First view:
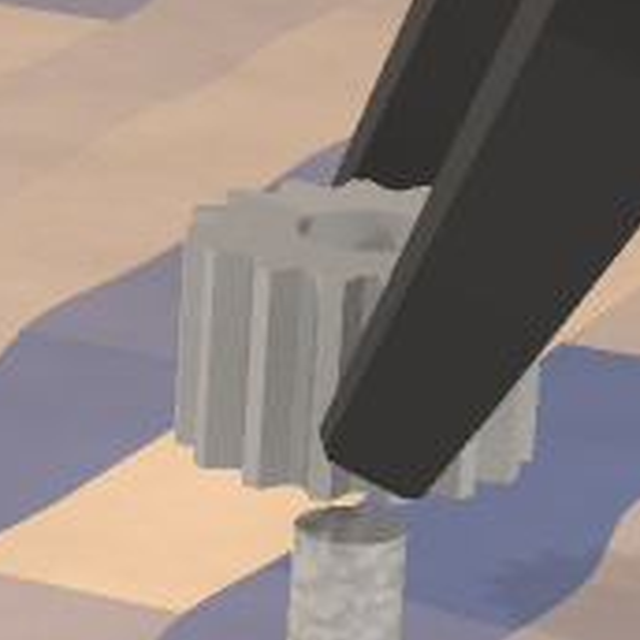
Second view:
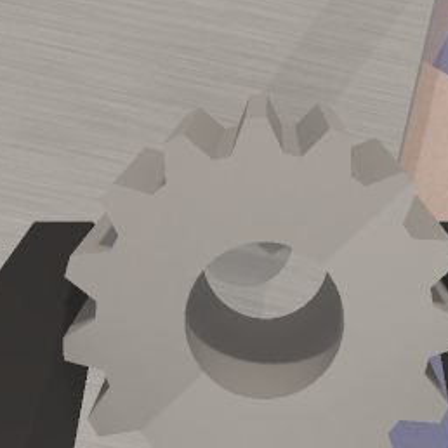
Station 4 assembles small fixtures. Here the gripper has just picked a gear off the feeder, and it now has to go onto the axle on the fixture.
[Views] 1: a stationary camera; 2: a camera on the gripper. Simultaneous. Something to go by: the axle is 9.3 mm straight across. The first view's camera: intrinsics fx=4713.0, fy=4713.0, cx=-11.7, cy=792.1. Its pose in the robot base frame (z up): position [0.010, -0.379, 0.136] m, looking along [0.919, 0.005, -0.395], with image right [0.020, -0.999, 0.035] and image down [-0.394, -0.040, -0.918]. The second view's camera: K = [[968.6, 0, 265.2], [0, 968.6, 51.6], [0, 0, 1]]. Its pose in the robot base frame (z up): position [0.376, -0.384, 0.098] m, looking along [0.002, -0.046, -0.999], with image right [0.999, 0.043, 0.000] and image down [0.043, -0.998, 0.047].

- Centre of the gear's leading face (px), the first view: (352, 443)
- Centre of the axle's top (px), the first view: (351, 525)
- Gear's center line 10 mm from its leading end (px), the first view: (360, 326)
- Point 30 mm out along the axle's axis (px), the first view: (375, 171)
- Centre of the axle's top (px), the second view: (244, 239)
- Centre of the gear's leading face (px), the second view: (265, 256)
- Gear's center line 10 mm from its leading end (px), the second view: (264, 288)
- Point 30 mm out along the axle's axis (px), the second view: (235, 348)
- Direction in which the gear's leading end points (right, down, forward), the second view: [0.00, -0.05, 1.00]
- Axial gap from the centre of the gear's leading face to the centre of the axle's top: 6 mm
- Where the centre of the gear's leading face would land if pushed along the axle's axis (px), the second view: (265, 239)
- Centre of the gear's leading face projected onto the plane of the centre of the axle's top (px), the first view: (347, 517)
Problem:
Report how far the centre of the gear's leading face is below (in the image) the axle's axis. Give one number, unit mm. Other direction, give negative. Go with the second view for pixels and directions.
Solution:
0
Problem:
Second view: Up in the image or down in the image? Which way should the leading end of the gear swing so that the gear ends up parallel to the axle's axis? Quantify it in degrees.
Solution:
0 degrees
